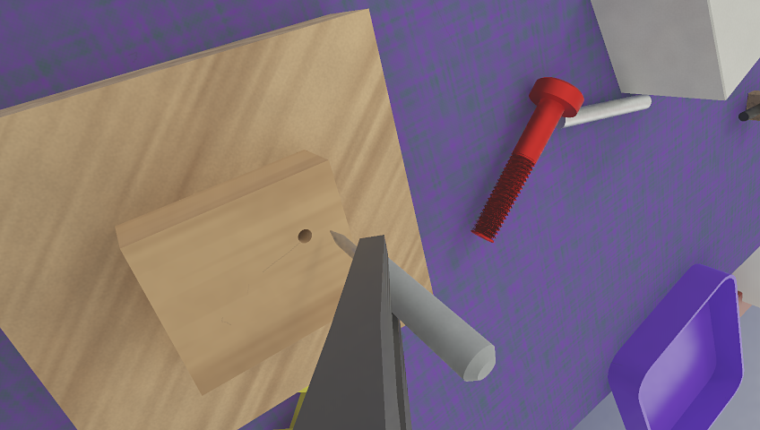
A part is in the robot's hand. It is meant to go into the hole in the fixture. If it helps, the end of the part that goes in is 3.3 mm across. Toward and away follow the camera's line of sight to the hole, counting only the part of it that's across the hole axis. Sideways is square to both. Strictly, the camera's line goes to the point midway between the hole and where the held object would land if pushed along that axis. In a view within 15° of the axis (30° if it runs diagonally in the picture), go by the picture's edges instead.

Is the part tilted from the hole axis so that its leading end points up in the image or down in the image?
up
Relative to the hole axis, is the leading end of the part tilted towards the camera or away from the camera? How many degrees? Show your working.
If it were straight, the part would be seen about 32° from end-on
It's seen about 48° from end-on
Its rear end leans 48 - 32 = 16° away from the camera, so its leading end points towards the camera
Answer: towards, 16°
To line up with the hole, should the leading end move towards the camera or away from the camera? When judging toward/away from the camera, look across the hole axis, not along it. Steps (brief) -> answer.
Leading end at [330, 231], hole at [305, 236]
Gap along the axis ≈ 2.2 mm
Pushed straight in, it lands at [327, 228]
Its miss has a component of 12.9 px away from the camera
Scale that way ≈ 3.09 px/mm
Offset = 12.9 / 3.09 = 4.2 mm
Answer: towards
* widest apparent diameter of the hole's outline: 15 px
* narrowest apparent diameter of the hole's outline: 13 px
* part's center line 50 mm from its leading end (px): [461, 347]
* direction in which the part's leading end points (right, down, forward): [-0.62, -0.48, 0.62]
